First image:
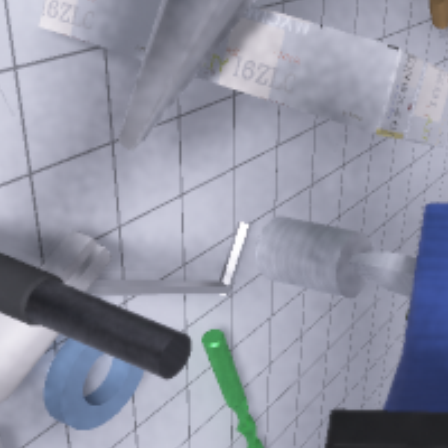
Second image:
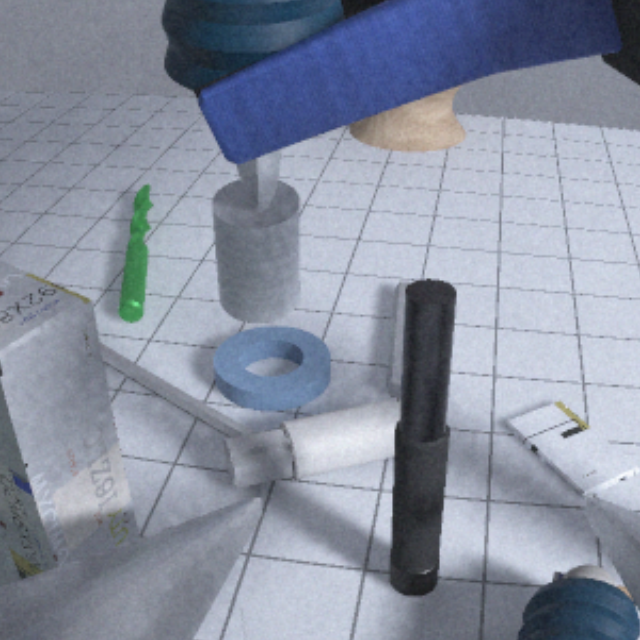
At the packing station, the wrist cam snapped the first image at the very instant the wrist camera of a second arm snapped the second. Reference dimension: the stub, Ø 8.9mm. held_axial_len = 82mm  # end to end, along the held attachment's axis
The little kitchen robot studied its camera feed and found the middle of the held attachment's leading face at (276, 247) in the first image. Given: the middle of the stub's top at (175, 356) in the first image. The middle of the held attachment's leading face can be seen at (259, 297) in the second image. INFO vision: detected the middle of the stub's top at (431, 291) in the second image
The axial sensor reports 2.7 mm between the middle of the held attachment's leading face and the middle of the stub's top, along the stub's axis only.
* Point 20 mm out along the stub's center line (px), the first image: (268, 395)
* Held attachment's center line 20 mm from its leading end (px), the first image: (359, 266)
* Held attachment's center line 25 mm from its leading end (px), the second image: (254, 168)
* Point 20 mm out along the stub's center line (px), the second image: (437, 185)
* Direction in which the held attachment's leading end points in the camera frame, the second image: [-0.10, 0.77, 0.63]
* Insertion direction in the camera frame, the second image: [-0.06, 0.88, 0.48]
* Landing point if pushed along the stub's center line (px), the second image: (260, 311)
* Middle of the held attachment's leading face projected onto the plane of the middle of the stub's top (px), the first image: (264, 243)
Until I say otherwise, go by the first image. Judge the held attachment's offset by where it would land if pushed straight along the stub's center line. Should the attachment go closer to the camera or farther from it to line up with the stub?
Closer
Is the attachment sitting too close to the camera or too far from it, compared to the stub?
Too far
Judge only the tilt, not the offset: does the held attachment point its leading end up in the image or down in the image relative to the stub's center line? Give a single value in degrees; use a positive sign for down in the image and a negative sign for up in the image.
5.7
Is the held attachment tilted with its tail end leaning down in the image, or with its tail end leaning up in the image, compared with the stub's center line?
Up
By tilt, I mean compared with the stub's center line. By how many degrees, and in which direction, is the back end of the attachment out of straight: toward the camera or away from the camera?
9.3°, toward the camera
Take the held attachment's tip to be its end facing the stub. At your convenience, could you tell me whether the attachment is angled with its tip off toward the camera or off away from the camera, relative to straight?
Away
